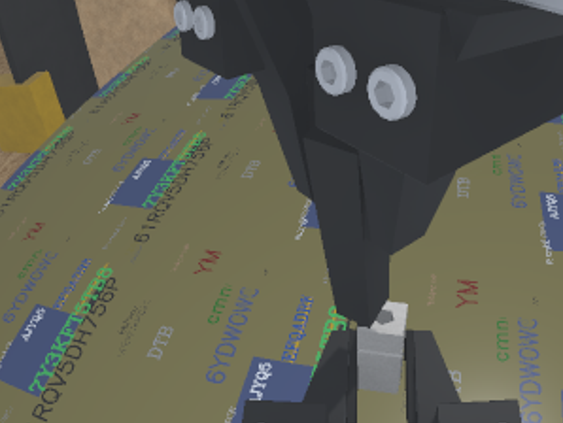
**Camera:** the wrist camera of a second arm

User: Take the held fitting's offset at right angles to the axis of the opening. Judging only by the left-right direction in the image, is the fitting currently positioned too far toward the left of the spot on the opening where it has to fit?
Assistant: Yes

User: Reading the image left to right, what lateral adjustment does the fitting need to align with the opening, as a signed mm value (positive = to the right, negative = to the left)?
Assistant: +4.4 mm

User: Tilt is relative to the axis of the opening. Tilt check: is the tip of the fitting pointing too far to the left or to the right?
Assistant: right

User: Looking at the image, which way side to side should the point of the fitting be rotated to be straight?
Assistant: Left

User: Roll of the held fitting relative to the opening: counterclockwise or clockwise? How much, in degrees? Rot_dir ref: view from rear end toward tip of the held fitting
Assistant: Hard to tell from this view: probably between 37° clockwise and 8° clockwise. I'd look again from closer, or from another side.

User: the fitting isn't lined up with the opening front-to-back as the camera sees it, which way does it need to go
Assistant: back, away from the camera

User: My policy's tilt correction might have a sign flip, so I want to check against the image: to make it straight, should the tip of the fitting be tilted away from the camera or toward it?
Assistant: The tip should be tilted toward the camera.

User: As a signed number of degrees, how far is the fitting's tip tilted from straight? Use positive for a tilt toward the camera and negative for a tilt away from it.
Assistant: -14°

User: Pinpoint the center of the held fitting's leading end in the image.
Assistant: [364, 318]

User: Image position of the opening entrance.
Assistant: [383, 316]

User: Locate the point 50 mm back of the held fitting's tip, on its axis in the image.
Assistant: [349, 150]

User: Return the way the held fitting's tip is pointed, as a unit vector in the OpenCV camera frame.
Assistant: [0.00, 0.70, 0.71]

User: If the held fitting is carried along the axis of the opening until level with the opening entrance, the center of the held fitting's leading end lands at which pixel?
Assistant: [364, 325]

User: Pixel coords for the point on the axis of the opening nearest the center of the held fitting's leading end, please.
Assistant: [383, 309]

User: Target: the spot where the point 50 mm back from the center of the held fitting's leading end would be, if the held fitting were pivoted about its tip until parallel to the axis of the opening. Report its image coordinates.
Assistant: [369, 113]
